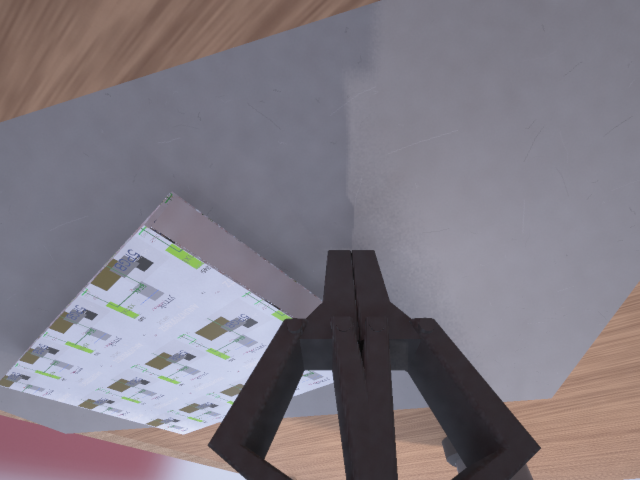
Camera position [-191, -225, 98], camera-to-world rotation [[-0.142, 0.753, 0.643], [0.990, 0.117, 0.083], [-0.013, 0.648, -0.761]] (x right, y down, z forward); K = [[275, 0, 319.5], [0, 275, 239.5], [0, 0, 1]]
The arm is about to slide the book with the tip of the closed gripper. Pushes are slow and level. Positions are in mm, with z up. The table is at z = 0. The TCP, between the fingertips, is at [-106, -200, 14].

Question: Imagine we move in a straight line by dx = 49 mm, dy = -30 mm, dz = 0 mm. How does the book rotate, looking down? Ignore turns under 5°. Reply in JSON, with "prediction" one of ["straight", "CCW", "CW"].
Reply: {"prediction": "straight"}

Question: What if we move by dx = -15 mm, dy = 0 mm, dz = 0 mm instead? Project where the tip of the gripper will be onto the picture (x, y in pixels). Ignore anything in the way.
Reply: [357, 242]
